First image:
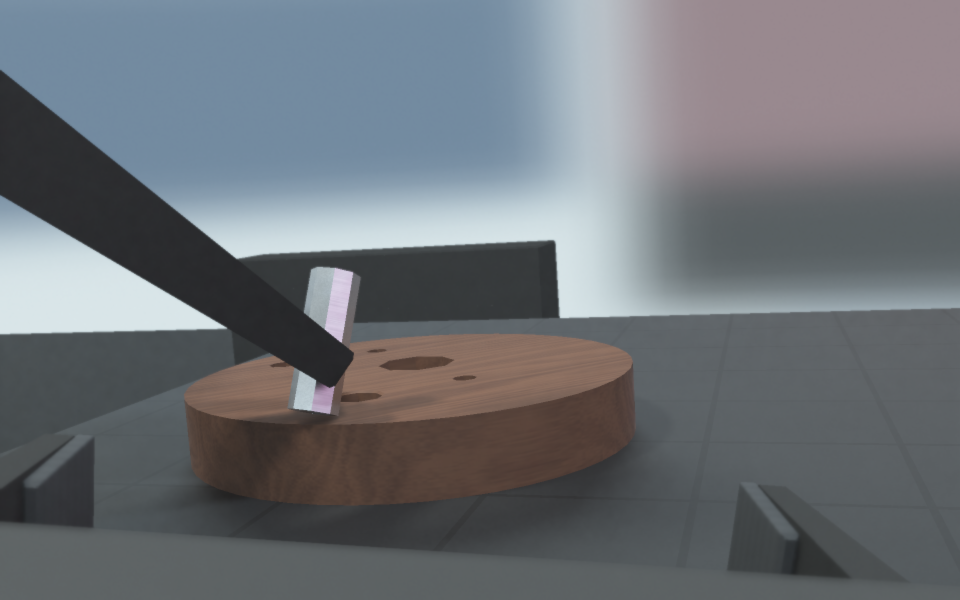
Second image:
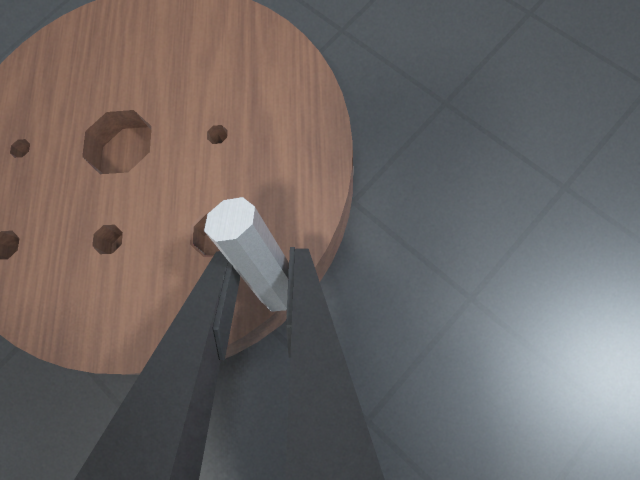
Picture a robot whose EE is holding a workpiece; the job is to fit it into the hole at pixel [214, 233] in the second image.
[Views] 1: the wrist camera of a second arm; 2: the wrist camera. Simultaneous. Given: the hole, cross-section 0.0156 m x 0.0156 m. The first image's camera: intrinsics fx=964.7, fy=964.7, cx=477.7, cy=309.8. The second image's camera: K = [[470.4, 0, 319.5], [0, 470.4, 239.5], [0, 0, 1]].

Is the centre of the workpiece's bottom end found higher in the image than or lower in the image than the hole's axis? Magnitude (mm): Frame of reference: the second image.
21.9 mm lower
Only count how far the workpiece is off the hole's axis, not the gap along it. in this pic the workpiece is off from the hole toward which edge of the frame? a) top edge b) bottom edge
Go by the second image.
b
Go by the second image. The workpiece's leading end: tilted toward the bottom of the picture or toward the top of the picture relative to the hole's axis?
Down
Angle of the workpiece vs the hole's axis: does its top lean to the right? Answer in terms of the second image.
No
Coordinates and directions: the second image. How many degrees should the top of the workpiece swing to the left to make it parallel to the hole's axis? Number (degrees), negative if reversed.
-11
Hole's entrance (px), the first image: (356,396)
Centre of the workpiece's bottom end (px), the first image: (312,412)
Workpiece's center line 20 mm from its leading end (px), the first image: (324,344)
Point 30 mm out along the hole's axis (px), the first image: (349,303)
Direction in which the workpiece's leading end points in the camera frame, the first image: [-0.13, 0.97, -0.18]
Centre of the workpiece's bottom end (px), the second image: (281,292)
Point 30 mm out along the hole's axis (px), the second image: (183,203)
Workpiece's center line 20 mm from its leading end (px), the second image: (259,261)
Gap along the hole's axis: 2.8 mm
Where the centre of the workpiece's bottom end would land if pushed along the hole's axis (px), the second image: (282,293)
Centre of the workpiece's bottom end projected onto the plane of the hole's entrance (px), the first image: (313,421)
